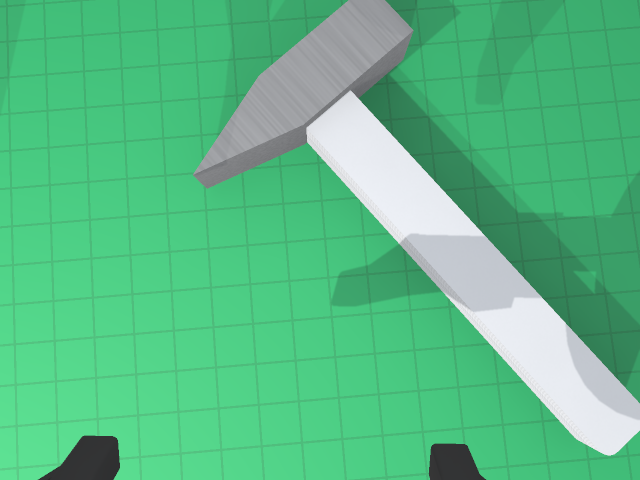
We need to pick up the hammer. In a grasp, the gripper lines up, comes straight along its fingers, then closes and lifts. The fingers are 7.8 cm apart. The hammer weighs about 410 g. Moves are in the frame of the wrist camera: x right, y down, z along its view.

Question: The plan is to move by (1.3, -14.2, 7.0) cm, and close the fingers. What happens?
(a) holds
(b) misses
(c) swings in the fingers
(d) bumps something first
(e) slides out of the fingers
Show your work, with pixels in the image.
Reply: Open fingertips: (222, 10) and (425, 15)
Their height above the table: 2.0 cm
Way in: clear.
The fingers overlap it by 0.6 cm from their tips.
They meet a corner or a slope.
That's too steep for friction to hold.
Answer: e

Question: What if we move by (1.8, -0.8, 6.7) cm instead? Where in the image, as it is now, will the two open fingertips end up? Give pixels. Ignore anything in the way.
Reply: (233, 361) and (439, 366)
